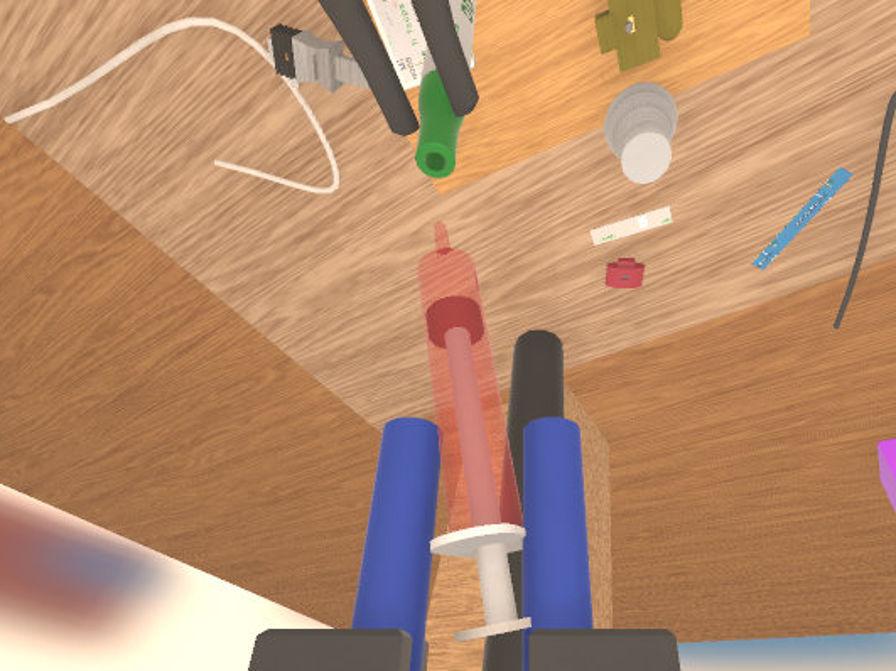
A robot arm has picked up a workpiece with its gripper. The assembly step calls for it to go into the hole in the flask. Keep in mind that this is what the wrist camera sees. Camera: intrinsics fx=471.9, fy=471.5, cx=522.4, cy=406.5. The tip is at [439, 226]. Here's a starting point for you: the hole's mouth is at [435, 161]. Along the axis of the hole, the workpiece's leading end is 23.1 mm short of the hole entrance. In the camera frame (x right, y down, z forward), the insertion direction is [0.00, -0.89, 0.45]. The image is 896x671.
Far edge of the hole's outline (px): [434, 170]
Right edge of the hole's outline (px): [445, 164]
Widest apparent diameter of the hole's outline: 22 px
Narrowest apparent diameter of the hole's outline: 18 px
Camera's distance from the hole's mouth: 15.1 cm
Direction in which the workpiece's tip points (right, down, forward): [-0.19, -0.90, 0.40]
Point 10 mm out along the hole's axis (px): [432, 186]
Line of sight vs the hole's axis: 37°
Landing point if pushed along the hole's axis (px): [446, 168]
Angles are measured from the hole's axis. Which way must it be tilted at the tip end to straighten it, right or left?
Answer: right
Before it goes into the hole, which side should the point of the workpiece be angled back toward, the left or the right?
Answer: It should be angled back toward the right.
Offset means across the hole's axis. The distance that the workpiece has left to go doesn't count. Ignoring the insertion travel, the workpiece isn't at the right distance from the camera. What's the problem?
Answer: It's too far from the camera.
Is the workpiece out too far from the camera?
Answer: Yes
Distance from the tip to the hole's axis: 3.4 mm
